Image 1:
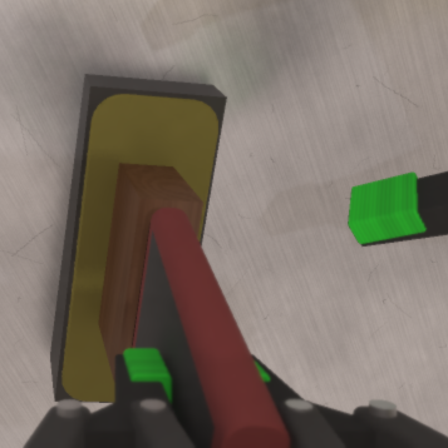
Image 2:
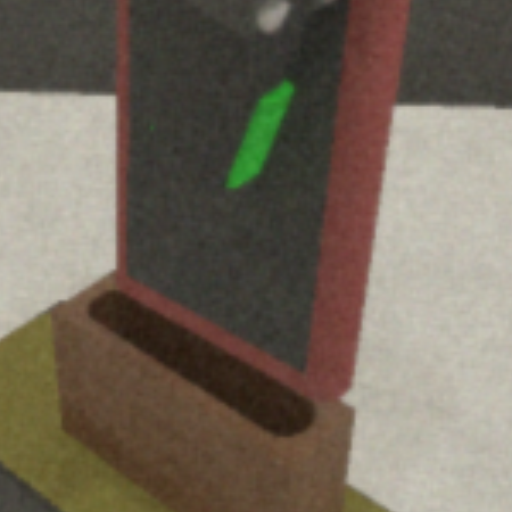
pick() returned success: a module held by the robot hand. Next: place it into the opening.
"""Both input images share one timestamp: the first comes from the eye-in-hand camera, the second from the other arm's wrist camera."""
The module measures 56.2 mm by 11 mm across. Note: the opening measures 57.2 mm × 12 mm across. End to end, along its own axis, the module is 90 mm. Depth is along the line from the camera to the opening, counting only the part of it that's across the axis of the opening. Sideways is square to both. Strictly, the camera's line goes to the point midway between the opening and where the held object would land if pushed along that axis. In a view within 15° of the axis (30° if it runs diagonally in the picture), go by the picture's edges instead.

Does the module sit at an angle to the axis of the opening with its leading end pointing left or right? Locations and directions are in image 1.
right
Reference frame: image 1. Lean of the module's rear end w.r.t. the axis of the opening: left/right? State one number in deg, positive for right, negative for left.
-5
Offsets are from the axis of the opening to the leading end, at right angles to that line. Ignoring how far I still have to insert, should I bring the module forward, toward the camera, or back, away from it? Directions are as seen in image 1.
I should bring it back.
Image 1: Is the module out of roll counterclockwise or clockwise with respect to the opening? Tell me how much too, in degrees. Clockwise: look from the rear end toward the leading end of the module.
0 degrees
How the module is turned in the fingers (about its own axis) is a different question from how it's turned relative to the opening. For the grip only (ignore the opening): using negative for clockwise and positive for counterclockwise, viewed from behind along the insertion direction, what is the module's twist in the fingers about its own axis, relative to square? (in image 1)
-5°
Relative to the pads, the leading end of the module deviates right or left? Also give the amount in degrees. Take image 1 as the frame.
0 degrees
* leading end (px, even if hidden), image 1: (158, 292)
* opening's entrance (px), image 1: (157, 295)
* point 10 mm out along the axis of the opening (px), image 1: (164, 311)
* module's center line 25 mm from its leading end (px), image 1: (171, 339)
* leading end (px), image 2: (227, 330)
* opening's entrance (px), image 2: (195, 357)
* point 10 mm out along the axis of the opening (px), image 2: (195, 320)
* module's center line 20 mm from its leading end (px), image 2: (233, 245)
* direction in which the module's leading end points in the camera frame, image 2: [-0.06, 0.86, 0.50]
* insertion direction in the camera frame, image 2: [-0.03, 0.82, 0.58]
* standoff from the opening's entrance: 9 mm
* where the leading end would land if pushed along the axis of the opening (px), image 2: (226, 364)
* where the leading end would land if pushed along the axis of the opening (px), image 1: (151, 278)
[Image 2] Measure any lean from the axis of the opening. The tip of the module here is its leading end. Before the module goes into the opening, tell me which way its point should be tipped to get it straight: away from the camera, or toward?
Away
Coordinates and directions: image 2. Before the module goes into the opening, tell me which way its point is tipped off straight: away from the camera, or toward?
Toward
